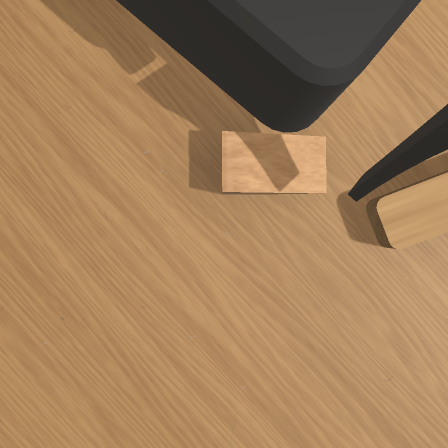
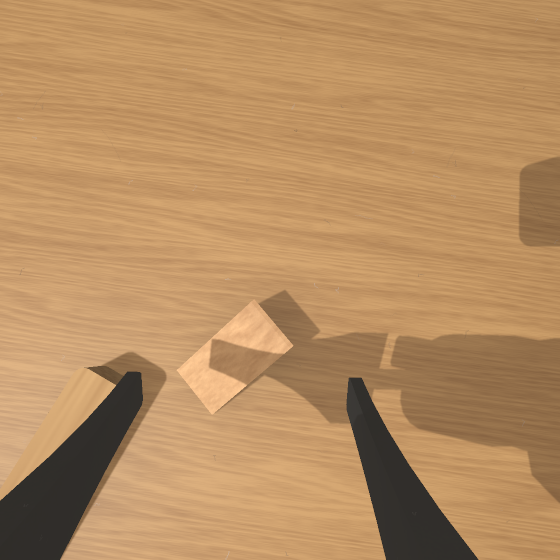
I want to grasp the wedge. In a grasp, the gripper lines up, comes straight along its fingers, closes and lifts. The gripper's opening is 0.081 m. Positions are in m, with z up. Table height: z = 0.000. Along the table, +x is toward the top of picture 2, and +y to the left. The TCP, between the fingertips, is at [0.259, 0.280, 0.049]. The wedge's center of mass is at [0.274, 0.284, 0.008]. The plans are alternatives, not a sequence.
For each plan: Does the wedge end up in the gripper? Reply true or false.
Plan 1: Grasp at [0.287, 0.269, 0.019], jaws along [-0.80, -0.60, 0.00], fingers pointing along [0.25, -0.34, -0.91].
true
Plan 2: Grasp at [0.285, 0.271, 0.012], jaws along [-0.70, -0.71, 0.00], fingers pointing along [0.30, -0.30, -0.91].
true
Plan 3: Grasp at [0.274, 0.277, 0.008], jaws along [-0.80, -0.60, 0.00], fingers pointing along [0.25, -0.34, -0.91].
true
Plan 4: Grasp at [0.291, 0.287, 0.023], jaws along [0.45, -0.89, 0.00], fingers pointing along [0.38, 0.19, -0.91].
false
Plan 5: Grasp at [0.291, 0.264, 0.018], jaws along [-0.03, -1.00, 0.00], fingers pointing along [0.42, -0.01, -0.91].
false
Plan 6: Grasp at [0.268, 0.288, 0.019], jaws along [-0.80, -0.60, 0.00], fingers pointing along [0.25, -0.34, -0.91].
false
